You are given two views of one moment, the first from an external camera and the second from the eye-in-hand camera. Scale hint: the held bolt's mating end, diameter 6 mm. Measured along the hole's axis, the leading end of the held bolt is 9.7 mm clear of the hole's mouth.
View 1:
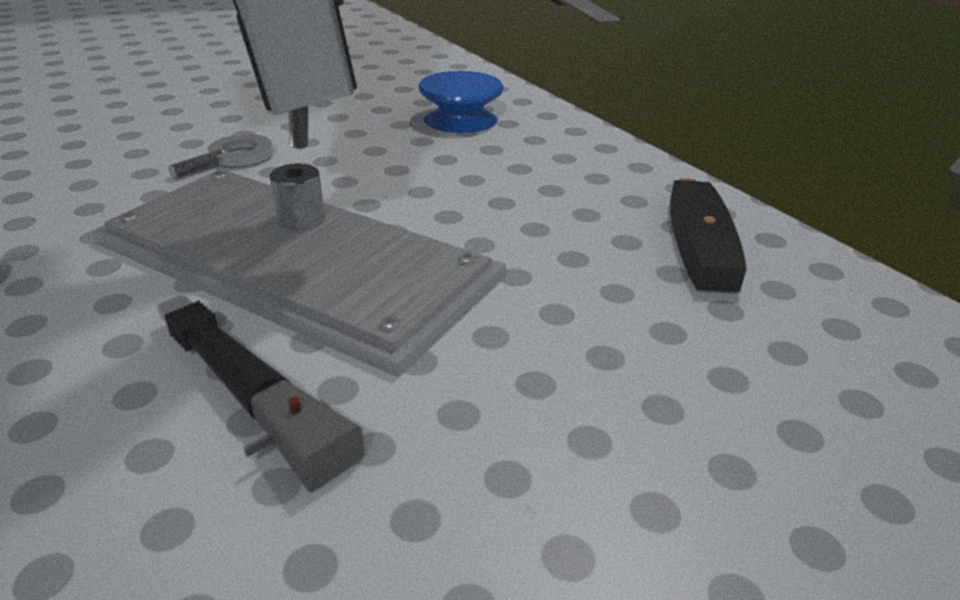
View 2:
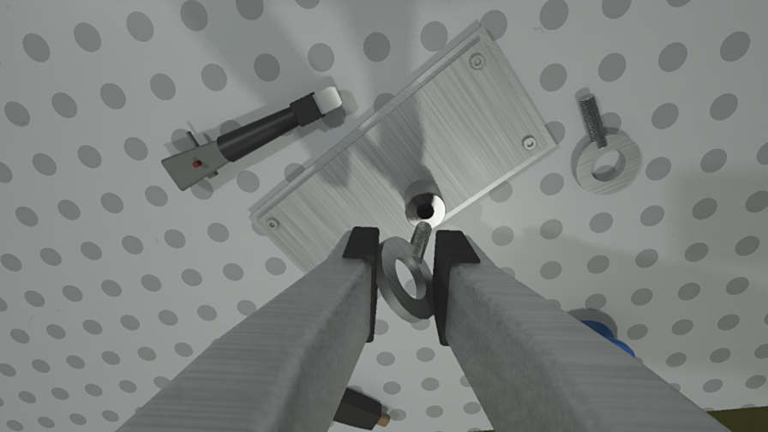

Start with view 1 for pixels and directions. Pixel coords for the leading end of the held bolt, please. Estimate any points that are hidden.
(298, 144)
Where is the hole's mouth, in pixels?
(294, 172)
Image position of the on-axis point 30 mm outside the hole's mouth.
(280, 78)
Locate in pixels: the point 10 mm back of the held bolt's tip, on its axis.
(298, 116)
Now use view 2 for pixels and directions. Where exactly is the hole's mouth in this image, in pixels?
(425, 211)
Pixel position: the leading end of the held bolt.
(424, 227)
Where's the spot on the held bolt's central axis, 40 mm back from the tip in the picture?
(399, 299)
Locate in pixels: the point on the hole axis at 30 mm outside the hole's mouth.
(433, 247)
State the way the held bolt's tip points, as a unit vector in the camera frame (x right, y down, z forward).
[0.26, -0.46, 0.85]
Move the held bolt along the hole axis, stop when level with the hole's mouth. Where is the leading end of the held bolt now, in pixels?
(422, 217)
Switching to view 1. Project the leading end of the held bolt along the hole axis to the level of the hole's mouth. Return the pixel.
(302, 173)
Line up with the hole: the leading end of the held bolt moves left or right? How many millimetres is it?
left, 2.6 mm
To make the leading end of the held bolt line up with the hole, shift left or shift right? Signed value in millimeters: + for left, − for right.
2.6
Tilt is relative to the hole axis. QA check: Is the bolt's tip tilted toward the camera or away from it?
The tip is tilted 13° away from the camera.
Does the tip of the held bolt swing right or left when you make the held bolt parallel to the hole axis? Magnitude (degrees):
right, 6°
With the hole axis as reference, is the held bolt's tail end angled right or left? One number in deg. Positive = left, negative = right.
-6
